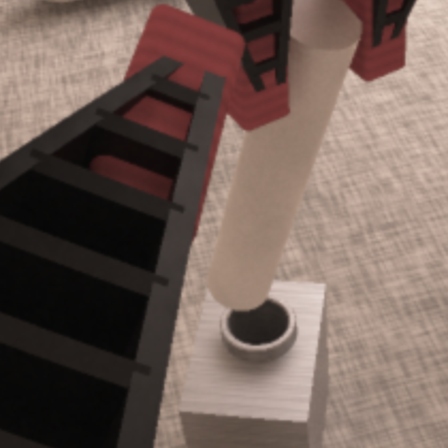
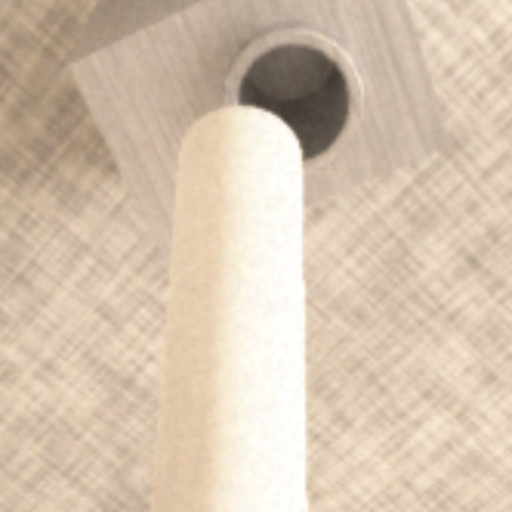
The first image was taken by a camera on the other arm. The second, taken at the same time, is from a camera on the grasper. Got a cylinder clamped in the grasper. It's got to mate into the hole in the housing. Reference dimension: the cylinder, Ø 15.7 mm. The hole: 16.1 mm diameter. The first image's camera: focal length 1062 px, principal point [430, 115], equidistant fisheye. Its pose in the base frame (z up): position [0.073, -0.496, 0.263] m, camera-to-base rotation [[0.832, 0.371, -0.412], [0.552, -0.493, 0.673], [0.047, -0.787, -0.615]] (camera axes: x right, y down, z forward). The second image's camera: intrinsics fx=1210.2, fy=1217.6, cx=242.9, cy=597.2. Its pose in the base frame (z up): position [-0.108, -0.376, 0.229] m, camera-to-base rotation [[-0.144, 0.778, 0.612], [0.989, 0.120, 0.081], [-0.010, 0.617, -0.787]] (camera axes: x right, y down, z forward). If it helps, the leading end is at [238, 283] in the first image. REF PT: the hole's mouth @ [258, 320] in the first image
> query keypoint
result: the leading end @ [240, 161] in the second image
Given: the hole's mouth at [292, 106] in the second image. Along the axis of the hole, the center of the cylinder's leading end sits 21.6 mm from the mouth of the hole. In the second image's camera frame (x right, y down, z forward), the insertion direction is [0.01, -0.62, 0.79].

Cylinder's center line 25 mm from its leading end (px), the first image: [256, 223]
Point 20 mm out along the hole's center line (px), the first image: [252, 268]
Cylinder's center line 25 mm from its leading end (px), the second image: [235, 293]
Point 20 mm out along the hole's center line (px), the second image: [296, 153]
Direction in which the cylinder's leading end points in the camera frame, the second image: [0.02, -0.82, 0.57]
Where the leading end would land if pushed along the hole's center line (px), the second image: [242, 110]
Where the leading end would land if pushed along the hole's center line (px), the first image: [245, 339]

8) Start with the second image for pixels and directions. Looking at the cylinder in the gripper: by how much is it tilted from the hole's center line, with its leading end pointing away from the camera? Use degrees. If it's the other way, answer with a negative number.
-17

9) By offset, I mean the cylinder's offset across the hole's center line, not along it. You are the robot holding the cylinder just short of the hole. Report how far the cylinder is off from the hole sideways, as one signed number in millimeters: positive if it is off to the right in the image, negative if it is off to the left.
-7.3 mm

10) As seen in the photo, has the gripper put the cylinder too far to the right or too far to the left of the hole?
It has put it too far to the left.

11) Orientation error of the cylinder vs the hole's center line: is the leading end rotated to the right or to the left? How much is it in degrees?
1° right

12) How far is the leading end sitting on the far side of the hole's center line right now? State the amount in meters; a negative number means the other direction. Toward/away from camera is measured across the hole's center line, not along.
+0.0003

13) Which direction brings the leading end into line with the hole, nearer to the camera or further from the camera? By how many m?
0.0003 m nearer
